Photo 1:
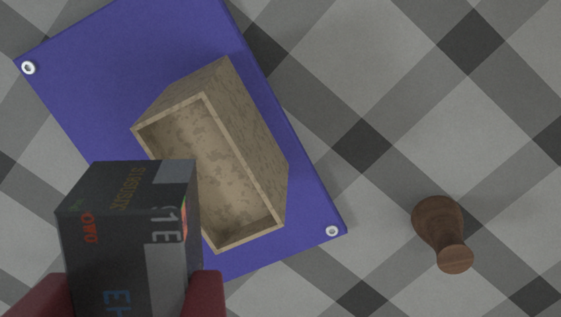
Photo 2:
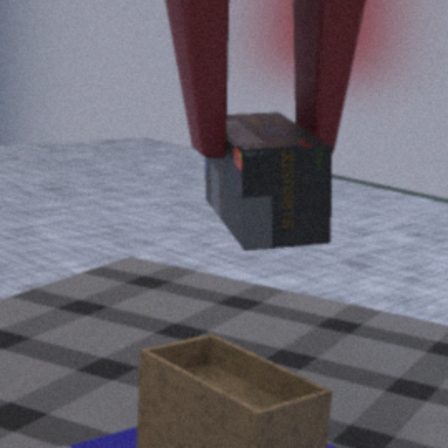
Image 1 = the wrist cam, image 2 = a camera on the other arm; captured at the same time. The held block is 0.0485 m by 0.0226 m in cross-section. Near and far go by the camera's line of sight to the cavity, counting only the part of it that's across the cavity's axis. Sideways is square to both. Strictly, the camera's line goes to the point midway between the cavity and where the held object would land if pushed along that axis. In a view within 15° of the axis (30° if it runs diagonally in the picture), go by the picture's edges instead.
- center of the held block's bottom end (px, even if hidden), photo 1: (156, 251)
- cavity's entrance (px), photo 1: (209, 179)
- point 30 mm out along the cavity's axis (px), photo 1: (190, 229)
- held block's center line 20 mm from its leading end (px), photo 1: (138, 304)
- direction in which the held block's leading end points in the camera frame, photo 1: [-0.05, -0.37, 0.93]
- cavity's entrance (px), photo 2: (233, 369)
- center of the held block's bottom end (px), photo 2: (263, 221)
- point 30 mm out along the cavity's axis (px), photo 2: (240, 268)
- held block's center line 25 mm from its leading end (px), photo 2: (262, 130)
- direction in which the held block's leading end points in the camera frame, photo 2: [0.00, 0.94, 0.33]
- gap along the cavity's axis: 44 mm
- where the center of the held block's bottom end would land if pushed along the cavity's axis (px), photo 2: (252, 372)
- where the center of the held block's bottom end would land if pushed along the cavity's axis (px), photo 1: (193, 171)
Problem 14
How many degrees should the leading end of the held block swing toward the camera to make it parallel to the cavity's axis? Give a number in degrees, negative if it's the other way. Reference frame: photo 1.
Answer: +5
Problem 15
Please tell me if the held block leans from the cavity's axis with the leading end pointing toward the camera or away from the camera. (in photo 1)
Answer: away
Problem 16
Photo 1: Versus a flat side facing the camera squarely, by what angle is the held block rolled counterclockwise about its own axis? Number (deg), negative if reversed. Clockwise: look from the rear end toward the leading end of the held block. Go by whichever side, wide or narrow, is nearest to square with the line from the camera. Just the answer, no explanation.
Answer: +21
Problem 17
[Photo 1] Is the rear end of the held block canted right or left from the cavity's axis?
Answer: right
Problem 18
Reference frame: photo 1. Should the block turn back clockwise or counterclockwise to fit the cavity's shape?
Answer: counterclockwise
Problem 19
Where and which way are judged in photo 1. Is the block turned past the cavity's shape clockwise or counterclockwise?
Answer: clockwise
